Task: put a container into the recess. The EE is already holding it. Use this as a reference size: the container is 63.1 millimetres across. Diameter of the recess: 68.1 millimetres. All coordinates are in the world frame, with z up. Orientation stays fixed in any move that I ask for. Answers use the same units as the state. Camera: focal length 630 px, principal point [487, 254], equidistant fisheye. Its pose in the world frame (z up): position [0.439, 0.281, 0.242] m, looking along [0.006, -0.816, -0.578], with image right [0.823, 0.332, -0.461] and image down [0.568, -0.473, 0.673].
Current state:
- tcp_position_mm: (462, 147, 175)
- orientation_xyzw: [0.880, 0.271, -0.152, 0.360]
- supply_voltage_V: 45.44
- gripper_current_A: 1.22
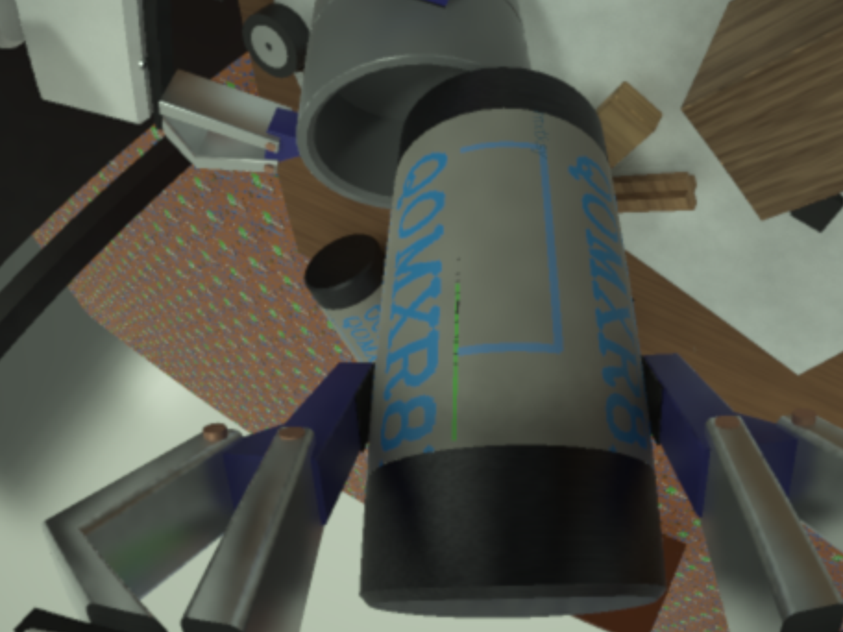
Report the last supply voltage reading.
45.44 V
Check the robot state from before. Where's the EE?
(462, 147, 175)
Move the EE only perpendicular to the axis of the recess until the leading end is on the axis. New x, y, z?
(443, 135, 188)
